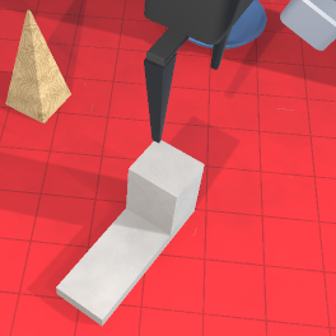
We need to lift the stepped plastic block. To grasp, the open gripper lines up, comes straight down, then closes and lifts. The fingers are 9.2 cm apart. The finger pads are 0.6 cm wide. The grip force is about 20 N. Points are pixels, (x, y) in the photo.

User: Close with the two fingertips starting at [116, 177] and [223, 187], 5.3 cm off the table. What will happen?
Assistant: It's held firmly, and lifts cleanly.
